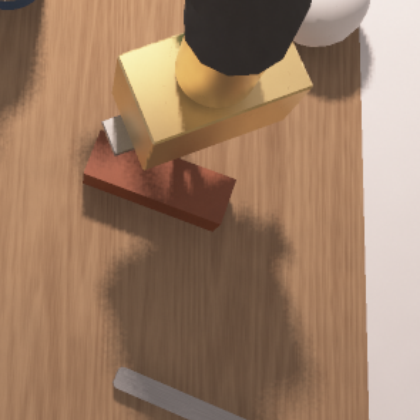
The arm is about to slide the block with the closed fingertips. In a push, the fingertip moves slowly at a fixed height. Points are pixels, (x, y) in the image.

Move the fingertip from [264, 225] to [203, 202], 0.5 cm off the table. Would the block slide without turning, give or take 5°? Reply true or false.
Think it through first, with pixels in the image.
In the image, it goes mostly left.
The center of mass is at [157, 181].
The push's line passes through the center of mass.
Pushing left, through the center of mass, slides it with almost no turn.
Answer: true
